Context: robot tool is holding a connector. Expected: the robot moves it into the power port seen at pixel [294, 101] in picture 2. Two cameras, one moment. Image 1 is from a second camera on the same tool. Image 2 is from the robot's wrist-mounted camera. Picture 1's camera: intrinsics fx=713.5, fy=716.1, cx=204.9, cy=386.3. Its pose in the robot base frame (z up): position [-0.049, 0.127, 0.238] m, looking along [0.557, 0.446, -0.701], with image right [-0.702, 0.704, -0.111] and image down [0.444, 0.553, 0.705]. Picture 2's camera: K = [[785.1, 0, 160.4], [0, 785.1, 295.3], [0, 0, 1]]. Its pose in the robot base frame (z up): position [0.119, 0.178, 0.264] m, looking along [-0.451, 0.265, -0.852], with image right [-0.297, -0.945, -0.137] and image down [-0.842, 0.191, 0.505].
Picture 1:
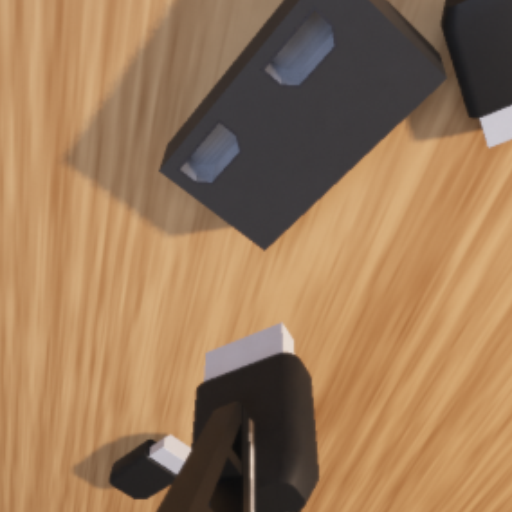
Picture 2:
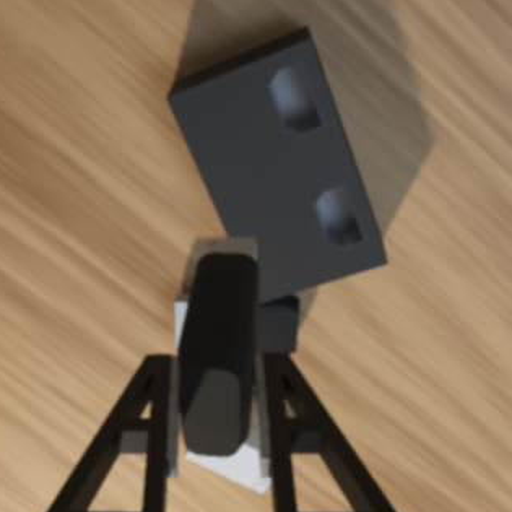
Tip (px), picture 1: (253, 351)
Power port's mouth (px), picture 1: (212, 157)
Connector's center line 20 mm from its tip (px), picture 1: (252, 410)
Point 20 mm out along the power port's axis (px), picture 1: (205, 188)
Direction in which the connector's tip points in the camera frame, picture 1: [0.05, -0.70, 0.71]
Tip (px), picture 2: (232, 276)
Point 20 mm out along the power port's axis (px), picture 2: (294, 121)
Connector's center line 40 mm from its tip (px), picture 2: (214, 390)
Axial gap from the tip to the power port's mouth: 87.6 mm
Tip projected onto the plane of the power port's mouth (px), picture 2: (248, 144)
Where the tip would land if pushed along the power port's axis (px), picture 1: (270, 174)

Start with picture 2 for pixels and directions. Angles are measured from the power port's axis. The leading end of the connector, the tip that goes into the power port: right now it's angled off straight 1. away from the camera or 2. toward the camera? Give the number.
2

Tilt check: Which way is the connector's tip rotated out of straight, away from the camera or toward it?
The tip is rotated 3° toward the camera.

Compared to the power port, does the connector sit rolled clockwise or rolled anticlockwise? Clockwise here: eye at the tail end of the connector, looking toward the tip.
Clockwise

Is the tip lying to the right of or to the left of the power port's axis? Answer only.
Left

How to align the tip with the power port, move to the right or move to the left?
Right

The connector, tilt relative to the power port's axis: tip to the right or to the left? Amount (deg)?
Right, 1°

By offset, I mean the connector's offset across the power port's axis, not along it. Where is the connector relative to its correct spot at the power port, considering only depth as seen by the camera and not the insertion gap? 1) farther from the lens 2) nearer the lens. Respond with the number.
1

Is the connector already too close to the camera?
No

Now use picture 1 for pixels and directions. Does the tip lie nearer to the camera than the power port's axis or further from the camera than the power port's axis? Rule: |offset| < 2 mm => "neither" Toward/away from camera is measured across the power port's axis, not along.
Further

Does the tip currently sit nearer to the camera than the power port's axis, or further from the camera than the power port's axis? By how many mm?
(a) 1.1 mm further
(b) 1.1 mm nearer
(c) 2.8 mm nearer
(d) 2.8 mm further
d
